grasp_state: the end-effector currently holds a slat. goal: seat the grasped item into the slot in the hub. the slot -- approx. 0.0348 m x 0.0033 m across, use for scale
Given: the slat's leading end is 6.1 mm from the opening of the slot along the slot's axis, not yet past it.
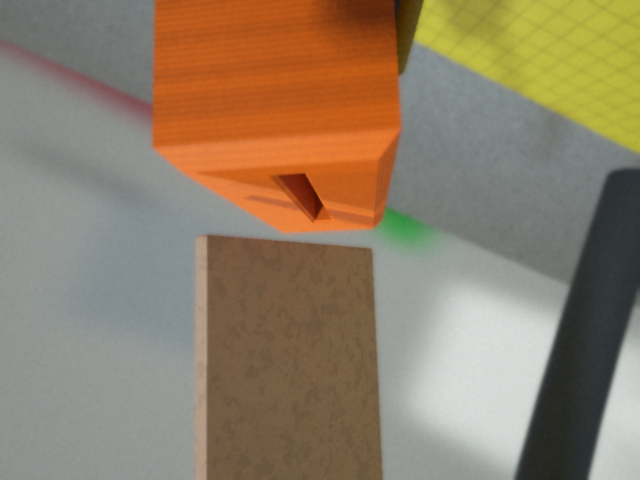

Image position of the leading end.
(301, 243)
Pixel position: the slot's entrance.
(311, 205)
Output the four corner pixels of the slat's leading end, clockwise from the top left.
(195, 236), (206, 234), (372, 248), (361, 249)
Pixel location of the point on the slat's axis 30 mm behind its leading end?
(306, 452)
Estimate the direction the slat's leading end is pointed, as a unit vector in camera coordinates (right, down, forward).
[-0.03, -0.99, 0.11]
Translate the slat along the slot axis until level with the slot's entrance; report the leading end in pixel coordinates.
(300, 204)
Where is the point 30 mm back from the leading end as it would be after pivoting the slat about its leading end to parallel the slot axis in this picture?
(306, 452)
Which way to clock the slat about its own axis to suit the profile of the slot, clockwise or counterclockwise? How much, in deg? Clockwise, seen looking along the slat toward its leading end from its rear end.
clockwise, 35 degrees
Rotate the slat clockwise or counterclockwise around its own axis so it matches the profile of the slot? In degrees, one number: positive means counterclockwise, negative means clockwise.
-35
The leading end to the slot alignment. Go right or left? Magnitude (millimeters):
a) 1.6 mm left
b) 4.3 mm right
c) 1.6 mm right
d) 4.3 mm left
c
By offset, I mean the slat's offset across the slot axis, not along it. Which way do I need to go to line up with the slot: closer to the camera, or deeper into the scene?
Deeper into the scene.
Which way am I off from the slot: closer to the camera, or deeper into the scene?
Closer to the camera.
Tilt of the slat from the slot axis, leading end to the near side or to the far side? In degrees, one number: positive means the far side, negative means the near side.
0
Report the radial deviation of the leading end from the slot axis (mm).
2.1 mm
